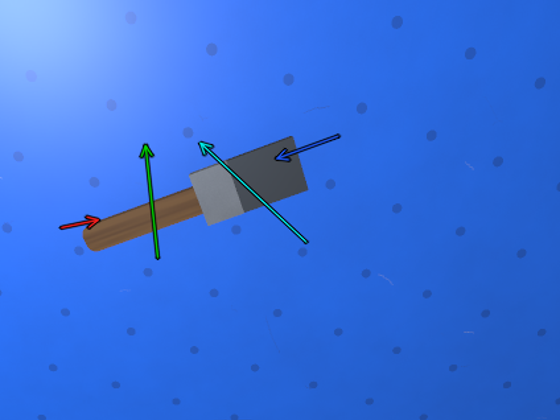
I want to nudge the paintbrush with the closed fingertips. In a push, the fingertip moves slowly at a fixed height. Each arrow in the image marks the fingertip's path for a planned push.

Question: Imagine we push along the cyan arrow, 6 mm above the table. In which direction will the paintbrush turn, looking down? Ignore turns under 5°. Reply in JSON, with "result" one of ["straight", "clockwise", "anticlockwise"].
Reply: {"result": "anticlockwise"}
